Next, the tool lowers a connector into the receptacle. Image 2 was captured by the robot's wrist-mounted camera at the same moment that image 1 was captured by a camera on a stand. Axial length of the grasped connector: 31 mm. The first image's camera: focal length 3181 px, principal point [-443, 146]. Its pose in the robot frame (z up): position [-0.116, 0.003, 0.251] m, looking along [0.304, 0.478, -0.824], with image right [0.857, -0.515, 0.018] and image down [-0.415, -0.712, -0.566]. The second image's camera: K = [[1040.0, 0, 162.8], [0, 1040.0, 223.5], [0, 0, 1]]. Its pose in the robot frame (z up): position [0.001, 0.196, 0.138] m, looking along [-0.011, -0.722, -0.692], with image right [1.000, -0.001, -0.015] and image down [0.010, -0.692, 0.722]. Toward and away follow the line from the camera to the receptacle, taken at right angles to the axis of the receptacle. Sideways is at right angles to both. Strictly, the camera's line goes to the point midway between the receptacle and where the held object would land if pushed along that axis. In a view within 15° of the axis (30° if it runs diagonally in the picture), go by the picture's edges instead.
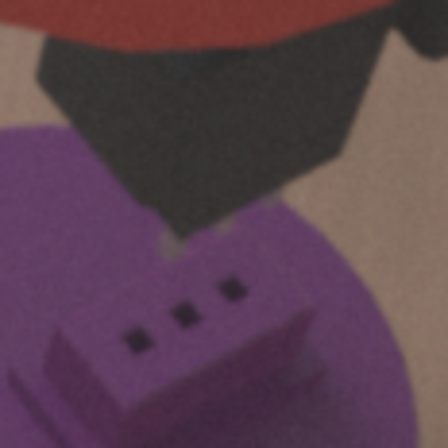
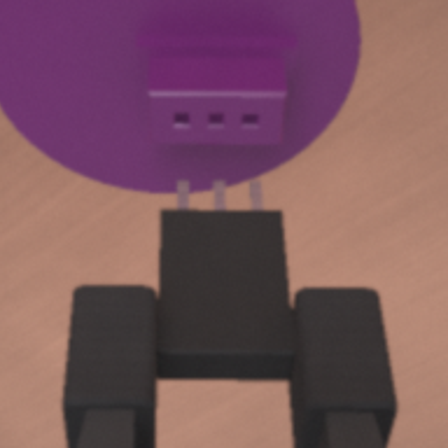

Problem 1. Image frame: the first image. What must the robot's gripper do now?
It's lined up and straight, so push it straight in.
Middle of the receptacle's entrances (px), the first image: [187, 313]
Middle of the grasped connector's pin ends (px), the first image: [218, 225]
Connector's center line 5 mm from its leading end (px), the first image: [230, 191]
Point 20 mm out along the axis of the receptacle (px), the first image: [232, 183]
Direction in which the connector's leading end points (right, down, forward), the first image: [-0.02, 0.57, 0.82]
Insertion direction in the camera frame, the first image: [-0.02, 0.57, 0.82]
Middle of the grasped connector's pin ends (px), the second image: [219, 184]
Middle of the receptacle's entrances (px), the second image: [216, 120]
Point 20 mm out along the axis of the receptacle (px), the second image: [219, 216]
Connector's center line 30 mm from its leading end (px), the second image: [224, 358]
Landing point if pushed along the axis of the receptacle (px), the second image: [217, 120]
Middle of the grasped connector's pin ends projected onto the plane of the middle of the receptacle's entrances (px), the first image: [188, 313]
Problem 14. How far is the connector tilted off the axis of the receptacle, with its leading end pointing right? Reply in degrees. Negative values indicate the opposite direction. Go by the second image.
0
